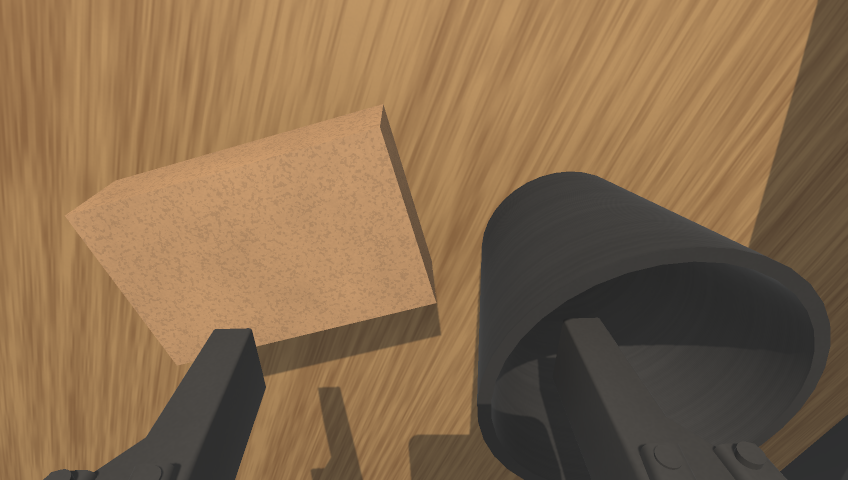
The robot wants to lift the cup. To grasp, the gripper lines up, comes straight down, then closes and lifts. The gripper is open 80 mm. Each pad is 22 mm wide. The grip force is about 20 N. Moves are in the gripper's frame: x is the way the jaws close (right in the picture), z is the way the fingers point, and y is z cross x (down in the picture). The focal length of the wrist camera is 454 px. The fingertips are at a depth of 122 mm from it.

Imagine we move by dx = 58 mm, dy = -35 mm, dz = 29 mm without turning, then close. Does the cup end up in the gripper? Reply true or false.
false

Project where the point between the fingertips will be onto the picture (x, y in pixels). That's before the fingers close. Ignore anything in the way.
(605, 189)

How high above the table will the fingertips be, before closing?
31 mm

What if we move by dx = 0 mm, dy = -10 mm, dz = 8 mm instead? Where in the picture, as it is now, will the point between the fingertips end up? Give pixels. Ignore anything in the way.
(409, 307)
